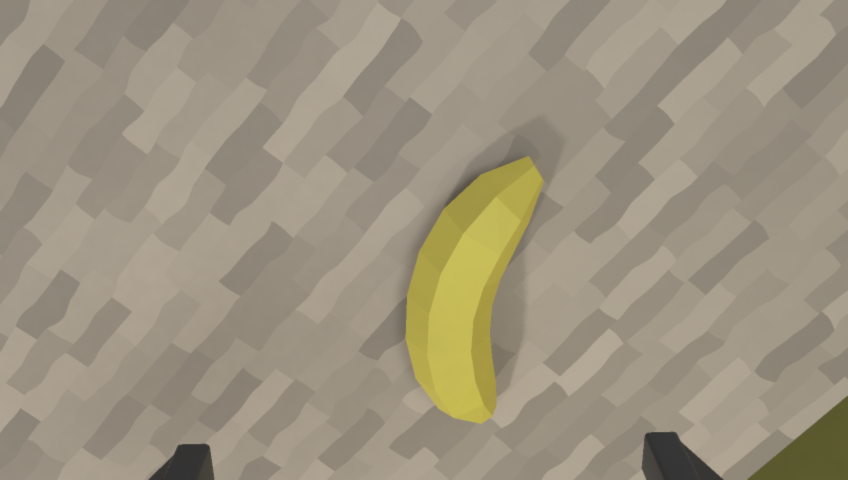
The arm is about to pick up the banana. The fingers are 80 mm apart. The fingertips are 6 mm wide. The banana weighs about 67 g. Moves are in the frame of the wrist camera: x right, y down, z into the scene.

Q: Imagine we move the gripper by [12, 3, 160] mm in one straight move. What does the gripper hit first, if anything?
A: Nothing

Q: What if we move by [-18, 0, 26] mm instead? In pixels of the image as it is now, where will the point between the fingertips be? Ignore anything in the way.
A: [344, 424]

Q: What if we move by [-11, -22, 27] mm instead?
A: [375, 321]

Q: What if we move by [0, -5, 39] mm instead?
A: [426, 390]

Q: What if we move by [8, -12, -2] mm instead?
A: [472, 392]

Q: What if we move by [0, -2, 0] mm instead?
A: [427, 448]

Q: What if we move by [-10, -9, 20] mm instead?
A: [381, 388]

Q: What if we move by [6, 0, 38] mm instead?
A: [452, 413]
